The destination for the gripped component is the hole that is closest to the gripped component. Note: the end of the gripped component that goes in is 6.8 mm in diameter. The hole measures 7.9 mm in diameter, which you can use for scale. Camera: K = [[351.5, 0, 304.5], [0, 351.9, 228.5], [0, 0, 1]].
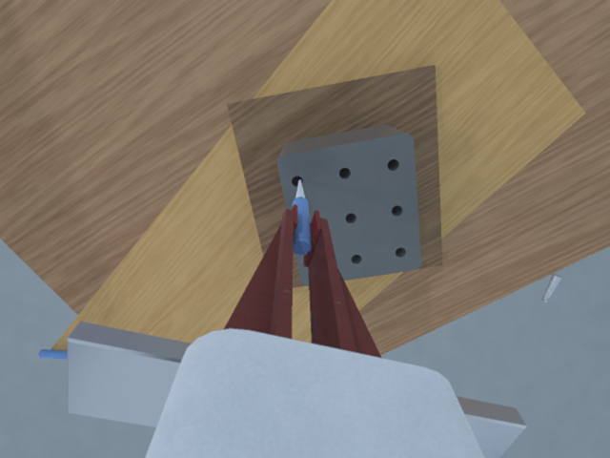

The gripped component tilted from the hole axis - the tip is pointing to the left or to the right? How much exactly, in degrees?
Left, 1°
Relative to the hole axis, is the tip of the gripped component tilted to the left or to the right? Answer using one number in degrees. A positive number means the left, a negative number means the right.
1
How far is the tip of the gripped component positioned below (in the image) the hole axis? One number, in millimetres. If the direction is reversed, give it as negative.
-1
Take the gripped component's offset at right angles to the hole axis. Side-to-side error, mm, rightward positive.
2 mm
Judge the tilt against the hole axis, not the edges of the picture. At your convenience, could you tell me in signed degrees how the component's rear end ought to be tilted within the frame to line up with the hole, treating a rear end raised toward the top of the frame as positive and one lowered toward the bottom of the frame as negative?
+5°
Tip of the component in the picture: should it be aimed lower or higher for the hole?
lower
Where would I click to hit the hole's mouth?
(297, 181)
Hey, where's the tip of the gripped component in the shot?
(300, 180)
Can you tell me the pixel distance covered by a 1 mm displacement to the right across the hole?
1.4
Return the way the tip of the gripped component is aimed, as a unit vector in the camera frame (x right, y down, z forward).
[-0.02, -0.45, 0.89]
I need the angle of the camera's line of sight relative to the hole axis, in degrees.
14°
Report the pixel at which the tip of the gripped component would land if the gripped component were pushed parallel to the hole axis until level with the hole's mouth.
(300, 180)
